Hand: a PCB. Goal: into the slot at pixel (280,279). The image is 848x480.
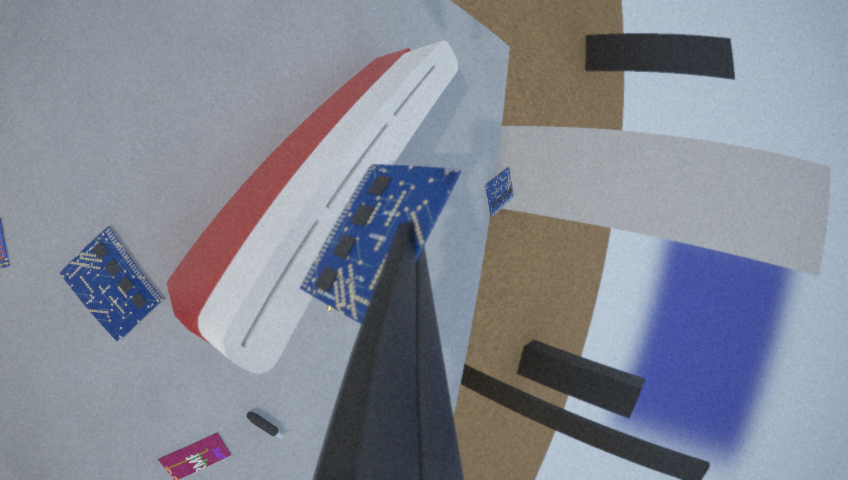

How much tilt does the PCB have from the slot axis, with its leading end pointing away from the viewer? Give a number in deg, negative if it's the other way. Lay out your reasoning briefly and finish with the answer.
If it were straight, the PCB would be seen about 39° from end-on
It's seen about 36° from end-on
Its rear end leans 39 - 36 = 3° toward the viewer, so its leading end points away from the viewer
Final answer: 3
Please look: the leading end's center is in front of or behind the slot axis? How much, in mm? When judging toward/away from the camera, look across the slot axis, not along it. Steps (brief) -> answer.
Leading end at (336, 223), slot at (280, 279)
Gap along the axis ≈ 9.2 mm
Pushed straight in, it lands at (323, 223)
Its miss has a component of 37.1 px away from the viewer
Scale that way ≈ 1.98 px/mm
Offset = 37.1 / 1.98 = 18.7 mm
Final answer: 18.7 mm behind
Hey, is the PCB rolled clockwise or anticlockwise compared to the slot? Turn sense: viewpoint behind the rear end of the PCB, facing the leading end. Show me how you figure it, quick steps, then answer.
Across its leading end, its midline runs from (301, 286) to (370, 166)
Matched to the slot, that would run from (293, 281) to (376, 173)
So it's rolled about 9° anticlockwise
Final answer: Anticlockwise
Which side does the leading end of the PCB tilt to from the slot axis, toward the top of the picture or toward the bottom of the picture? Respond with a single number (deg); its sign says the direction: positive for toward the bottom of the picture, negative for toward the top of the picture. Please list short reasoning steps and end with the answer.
Leading end at (336, 223)
30 mm back along its center line: (385, 236)
If it were straight, that would be at (390, 223)
The difference has a component of 13.8 px toward the bottom of the picture
At about 2.84 px/mm, that's 13.8 / 2.84 = 4.9 mm
Its rear end leans asin(4.9 / 30) = 9° that way, so its leading end points toward the top of the picture
Final answer: -9
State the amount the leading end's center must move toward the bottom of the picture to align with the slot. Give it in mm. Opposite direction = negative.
24.6
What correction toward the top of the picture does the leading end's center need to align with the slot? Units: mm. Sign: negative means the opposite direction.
-24.6
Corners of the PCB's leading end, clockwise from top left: (369, 165), (371, 167), (302, 287), (300, 285)
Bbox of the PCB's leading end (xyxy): [300, 165, 371, 287]
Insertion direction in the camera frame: [-0.81, -0.04, 0.58]
